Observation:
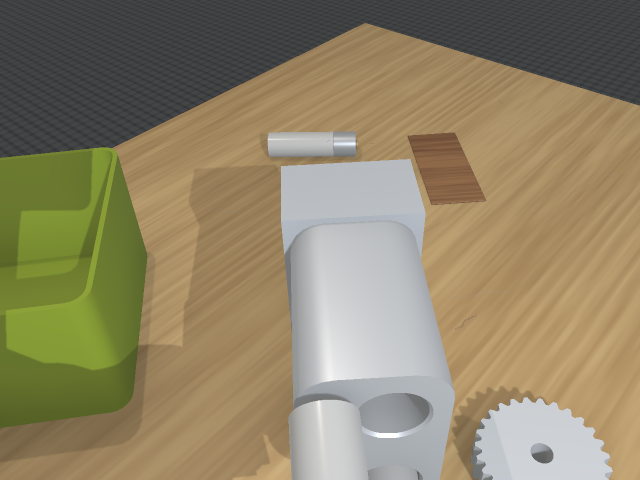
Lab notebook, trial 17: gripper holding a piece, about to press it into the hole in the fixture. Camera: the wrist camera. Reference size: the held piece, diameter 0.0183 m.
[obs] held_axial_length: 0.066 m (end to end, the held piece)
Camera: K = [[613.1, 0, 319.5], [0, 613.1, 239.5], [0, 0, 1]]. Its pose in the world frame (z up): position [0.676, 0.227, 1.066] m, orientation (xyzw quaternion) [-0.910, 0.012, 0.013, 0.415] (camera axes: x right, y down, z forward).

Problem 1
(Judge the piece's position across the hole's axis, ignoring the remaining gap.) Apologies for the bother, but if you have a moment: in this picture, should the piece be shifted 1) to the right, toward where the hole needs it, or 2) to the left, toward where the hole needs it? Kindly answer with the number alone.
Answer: 1

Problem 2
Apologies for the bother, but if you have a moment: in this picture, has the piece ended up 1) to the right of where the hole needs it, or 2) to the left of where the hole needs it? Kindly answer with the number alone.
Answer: 2

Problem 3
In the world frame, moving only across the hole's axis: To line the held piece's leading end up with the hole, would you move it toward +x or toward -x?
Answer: +x

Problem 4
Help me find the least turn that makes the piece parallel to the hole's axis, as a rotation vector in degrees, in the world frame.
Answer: [-8, 0, -2]

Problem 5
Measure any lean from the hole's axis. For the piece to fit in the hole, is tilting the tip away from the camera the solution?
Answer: Yes

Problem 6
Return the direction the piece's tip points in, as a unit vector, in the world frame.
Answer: [-0.07, 0.99, 0.14]

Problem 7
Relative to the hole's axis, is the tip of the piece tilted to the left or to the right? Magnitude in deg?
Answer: 1.1 degrees left

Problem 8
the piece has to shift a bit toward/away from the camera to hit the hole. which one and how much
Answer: away, 8.2 mm

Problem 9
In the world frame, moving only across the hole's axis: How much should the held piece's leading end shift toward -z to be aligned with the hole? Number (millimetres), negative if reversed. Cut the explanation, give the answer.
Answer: +6.9
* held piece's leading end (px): x=324, y=415
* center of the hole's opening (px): x=393, y=416
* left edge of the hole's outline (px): x=357, y=420
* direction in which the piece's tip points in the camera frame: [-0.08, -0.75, 0.66]
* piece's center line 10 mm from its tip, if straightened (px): x=326, y=450
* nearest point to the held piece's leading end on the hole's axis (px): x=395, y=425
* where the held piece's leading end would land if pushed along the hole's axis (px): x=323, y=405
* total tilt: 8.1 degrees
